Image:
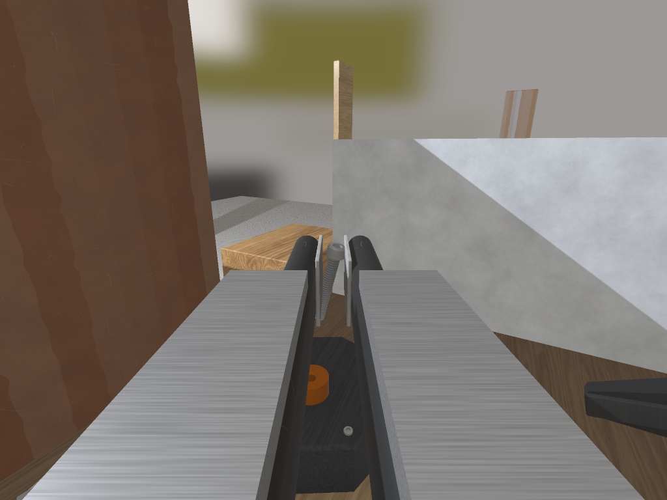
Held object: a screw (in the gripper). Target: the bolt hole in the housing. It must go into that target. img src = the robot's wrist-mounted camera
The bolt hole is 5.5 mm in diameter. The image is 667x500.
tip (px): [318, 317]
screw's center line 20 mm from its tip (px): [328, 278]
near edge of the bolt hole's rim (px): [310, 380]
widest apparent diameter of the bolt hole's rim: 11 px
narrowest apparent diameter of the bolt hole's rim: 7 px
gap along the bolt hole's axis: 36.3 mm
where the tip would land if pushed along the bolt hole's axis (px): [319, 383]
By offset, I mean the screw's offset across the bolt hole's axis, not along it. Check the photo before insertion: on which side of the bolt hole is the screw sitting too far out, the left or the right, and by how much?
The right, 4.5 mm
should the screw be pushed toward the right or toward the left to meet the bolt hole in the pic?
toward the left
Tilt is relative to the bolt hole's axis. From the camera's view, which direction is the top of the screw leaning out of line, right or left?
Right
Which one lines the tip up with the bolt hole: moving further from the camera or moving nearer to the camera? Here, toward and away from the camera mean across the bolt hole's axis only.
further
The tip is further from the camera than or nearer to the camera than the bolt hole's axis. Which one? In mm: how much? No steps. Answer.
nearer, 5.6 mm
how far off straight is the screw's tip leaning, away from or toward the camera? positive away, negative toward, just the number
+6.8°
